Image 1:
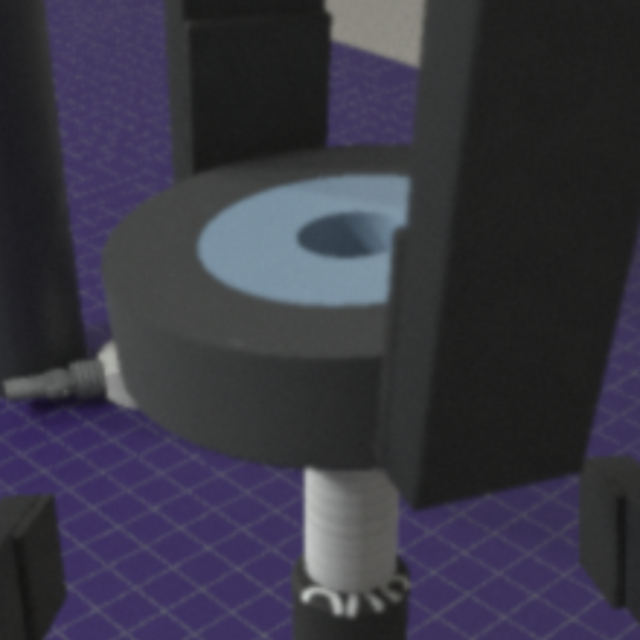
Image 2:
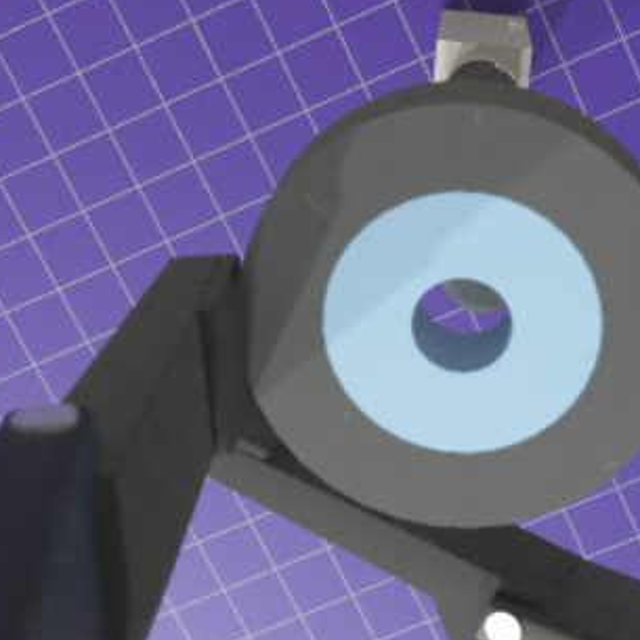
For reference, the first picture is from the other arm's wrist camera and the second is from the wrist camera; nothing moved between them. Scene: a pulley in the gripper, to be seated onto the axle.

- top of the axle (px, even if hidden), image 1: (353, 429)
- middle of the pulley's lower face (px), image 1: (357, 342)
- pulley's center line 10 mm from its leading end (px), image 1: (352, 244)
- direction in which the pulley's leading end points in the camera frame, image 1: [0.06, 0.79, 0.61]
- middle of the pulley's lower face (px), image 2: (466, 288)
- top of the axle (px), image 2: (483, 275)
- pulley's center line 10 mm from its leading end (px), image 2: (462, 322)
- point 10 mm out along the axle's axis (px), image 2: (484, 302)
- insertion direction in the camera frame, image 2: [0.01, -0.32, 0.95]
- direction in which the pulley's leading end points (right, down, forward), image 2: [0.04, -0.37, 0.93]
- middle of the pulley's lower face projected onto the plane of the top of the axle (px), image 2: (466, 266)
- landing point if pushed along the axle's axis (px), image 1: (356, 418)
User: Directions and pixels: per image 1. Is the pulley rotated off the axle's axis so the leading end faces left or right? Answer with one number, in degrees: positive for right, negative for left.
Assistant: 3
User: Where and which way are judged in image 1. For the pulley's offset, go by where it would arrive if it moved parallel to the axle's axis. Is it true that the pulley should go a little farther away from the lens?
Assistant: No
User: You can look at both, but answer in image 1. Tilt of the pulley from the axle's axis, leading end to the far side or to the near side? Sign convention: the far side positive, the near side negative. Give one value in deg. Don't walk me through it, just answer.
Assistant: -1
